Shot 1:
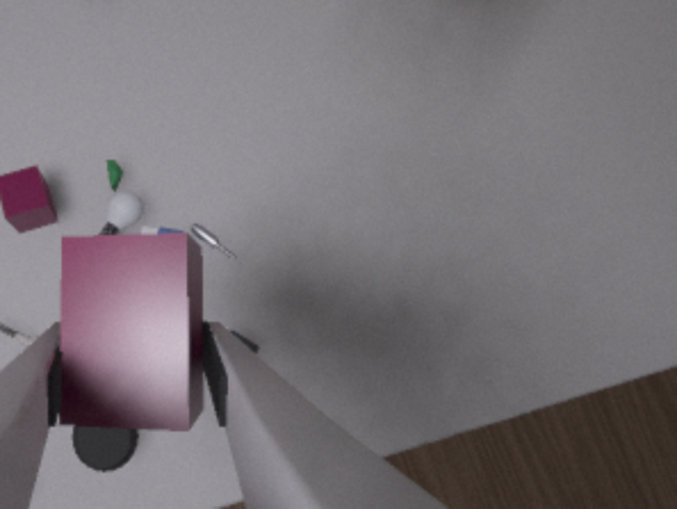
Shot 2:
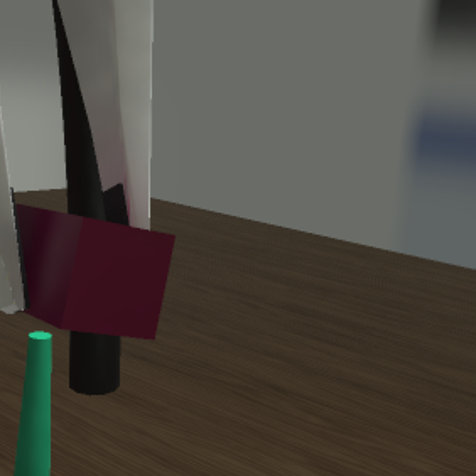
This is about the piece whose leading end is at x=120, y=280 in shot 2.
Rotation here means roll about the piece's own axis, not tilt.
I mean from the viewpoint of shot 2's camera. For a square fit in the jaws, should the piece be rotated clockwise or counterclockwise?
Counterclockwise
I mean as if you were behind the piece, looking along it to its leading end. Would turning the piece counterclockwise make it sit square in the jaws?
No
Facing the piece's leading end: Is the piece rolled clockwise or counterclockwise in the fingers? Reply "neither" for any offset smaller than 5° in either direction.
Clockwise
